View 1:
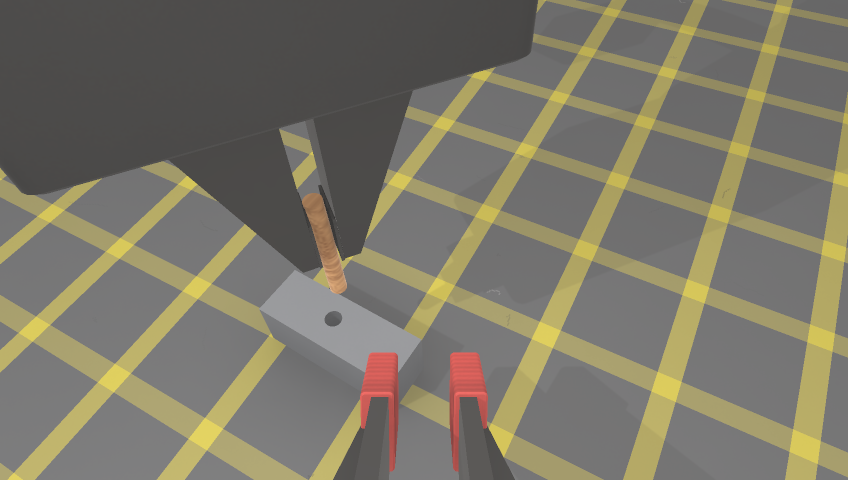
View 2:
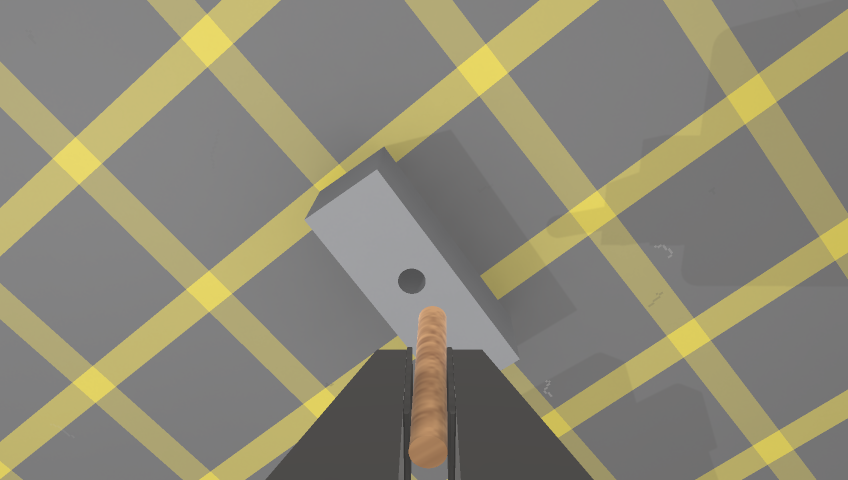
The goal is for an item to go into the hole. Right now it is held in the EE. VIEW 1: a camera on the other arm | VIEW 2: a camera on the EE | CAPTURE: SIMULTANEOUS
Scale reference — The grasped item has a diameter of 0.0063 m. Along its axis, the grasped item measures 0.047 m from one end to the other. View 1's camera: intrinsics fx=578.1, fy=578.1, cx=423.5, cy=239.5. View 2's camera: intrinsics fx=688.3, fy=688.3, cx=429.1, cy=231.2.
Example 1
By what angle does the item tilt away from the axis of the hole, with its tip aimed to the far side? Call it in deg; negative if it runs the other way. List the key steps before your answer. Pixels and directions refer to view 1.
If it were straight, the item would be seen about 35° from end-on
It's seen about 35° from end-on
Its tail end leans 35 - 35 = 0°
Answer: 0

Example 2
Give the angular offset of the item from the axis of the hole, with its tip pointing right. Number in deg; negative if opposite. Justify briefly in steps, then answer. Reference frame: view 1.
Tip at (338, 286)
30 mm back along its center line: (323, 236)
If it were straight, that would be at (324, 236)
The difference has a component of 1.1 px left
At about 3.08 px/mm, that's 1.1 / 3.08 = 0.4 mm
Its tail end leans asin(0.4 / 30) = 1° that way, so its tip points right
Answer: 1

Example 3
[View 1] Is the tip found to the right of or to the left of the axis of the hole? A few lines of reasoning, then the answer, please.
Tip at (338, 286), hole at (333, 318)
Gap along the axis ≈ 20.1 mm
Pushed straight in, it lands at (346, 314)
Its miss has a component of 13.8 px right
Scale that way ≈ 2.56 px/mm
Offset = 13.8 / 2.56 = 5.4 mm
Answer: right
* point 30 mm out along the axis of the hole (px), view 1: (319, 275)
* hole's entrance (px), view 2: (411, 281)
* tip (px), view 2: (432, 318)
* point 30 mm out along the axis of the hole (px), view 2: (407, 339)
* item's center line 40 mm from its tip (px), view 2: (429, 424)
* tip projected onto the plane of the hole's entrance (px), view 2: (432, 282)

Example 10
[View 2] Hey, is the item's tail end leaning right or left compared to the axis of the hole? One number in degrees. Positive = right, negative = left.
-1
